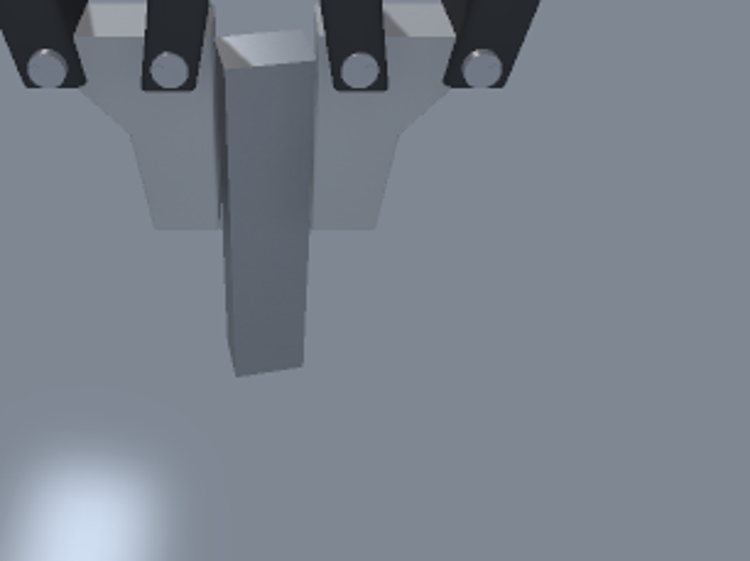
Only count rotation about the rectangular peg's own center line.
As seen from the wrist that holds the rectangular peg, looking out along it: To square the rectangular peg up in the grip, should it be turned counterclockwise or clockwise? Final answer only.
Clockwise
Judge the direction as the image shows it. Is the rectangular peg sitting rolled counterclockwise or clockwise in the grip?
Counterclockwise
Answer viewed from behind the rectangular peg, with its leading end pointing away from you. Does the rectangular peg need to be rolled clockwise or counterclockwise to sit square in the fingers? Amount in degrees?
12 degrees clockwise
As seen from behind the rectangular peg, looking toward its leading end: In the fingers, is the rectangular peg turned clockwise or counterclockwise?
Counterclockwise
